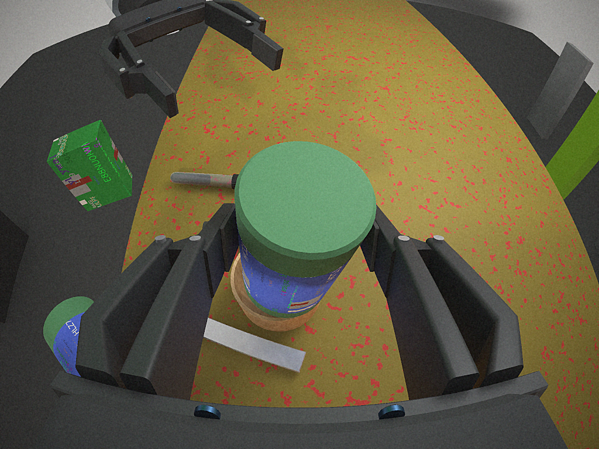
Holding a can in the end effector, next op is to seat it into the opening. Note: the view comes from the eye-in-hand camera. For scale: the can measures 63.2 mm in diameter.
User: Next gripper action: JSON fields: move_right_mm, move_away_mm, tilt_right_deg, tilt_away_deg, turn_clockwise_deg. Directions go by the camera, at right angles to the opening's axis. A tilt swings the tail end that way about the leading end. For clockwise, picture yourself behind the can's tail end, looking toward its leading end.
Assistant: {"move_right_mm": -6.2, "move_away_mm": 5.8, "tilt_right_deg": -7, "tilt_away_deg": 3, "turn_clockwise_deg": 0}
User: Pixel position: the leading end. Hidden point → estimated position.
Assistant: (285, 277)
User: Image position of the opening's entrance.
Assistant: (276, 275)
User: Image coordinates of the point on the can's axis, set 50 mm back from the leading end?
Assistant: (292, 250)
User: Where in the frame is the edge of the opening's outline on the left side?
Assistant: (233, 281)
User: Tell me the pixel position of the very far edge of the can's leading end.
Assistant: (280, 243)
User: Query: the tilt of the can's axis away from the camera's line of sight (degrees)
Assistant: 20 degrees
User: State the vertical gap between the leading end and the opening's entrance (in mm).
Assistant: 7 mm
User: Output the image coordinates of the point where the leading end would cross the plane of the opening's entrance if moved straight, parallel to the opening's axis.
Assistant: (285, 280)
